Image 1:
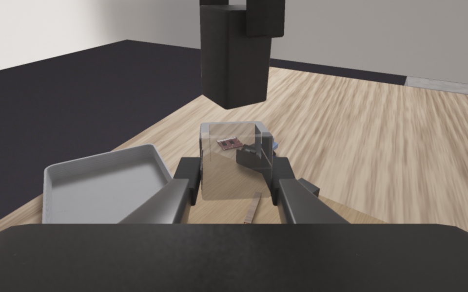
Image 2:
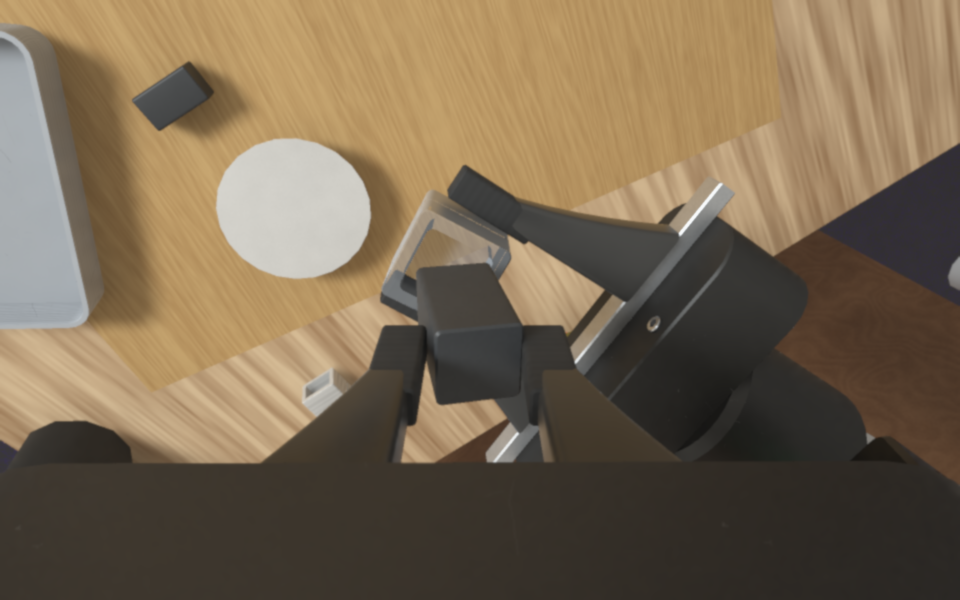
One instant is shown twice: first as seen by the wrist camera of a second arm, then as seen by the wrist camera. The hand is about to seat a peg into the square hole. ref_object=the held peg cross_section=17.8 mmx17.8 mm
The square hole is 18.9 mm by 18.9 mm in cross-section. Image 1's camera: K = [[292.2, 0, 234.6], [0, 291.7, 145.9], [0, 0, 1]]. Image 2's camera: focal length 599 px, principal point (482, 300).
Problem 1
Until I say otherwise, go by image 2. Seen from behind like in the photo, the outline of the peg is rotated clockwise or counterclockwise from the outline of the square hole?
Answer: counterclockwise
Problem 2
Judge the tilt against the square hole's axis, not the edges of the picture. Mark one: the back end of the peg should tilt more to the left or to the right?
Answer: left
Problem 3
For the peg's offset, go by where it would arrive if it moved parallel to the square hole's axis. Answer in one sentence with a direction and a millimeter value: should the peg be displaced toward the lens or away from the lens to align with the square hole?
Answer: It should be displaced 1.2 mm toward the lens.
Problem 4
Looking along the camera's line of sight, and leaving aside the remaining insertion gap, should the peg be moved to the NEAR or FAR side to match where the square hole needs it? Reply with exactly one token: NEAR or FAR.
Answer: NEAR
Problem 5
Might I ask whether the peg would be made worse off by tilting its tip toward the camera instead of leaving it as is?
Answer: Yes
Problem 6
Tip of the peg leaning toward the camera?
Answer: Yes
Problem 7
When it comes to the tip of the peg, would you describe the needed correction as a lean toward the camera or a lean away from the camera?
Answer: Away
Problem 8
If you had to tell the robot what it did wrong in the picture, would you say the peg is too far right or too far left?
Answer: I'd say it's too far right.
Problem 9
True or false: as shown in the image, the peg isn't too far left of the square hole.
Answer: True
